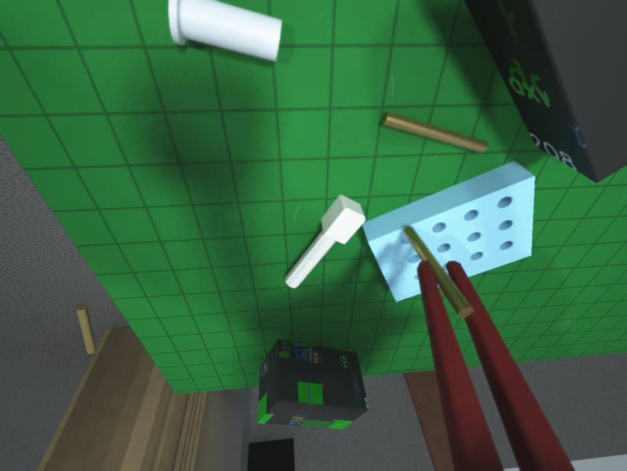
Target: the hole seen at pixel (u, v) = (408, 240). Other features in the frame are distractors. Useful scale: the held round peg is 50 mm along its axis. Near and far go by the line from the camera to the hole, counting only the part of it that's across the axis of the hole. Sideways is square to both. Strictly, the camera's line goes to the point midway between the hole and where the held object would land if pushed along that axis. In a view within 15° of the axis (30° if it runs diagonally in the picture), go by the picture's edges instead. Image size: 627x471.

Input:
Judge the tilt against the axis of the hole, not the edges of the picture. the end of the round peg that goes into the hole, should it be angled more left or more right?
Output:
right
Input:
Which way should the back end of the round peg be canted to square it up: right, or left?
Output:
It should be canted left.
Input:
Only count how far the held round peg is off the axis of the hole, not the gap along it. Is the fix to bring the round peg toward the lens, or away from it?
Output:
Away from the lens, 8.1 mm.
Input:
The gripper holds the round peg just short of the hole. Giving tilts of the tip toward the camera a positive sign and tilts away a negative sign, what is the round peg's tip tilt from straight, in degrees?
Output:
-2°
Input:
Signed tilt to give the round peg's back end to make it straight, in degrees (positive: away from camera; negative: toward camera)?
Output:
+2°
